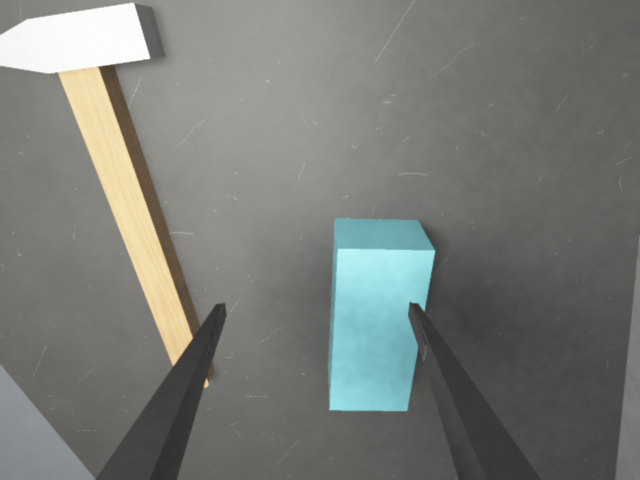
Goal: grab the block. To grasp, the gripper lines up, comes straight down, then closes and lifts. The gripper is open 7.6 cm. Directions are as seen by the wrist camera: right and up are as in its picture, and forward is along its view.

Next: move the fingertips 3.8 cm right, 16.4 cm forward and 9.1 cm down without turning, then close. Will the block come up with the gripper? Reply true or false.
false

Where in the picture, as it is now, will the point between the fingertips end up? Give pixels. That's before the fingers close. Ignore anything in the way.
[364, 385]

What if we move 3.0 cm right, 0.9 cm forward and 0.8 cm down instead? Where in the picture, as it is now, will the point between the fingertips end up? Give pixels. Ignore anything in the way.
[385, 323]

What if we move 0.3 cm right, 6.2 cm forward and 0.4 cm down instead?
[324, 297]

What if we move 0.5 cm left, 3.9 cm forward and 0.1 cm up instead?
[307, 294]

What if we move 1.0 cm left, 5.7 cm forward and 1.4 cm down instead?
[300, 316]
